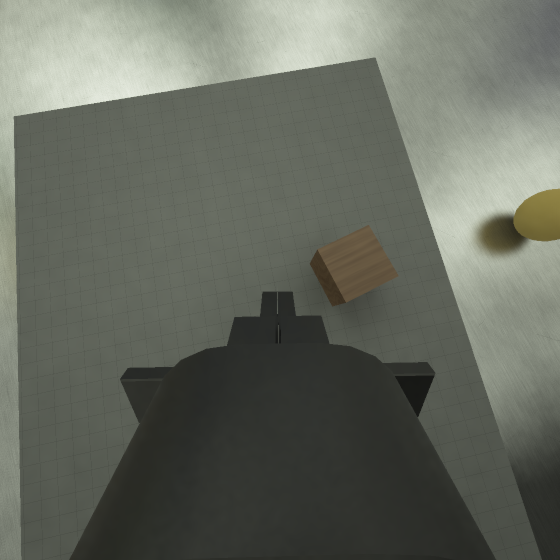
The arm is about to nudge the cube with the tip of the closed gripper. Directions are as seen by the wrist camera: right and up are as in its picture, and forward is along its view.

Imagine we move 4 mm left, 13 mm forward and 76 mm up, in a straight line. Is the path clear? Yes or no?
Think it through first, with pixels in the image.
Path of the gripper's tip: (277, 303) to (271, 186)
Height above the table: 32 mm to 32 mm
Nothing is in the way.
Answer: Yes
